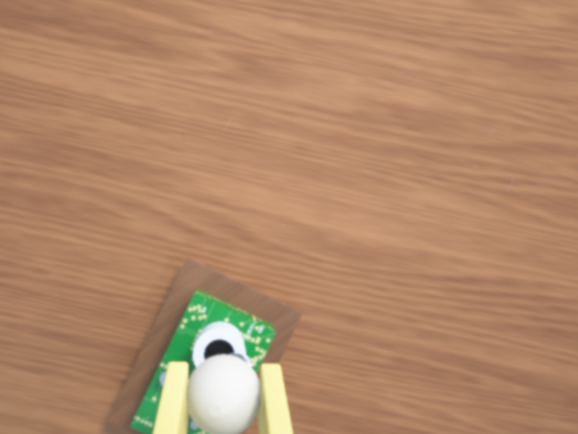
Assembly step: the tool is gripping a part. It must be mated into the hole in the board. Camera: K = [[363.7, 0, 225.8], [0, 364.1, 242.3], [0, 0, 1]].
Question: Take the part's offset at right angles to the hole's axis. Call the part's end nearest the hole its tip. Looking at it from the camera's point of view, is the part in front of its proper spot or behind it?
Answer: behind

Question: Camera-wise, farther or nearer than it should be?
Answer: Farther

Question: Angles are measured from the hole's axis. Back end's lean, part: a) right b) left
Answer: b

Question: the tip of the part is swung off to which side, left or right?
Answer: right

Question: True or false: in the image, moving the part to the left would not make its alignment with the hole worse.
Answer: True

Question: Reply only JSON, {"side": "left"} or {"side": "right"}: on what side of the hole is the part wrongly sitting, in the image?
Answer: {"side": "right"}
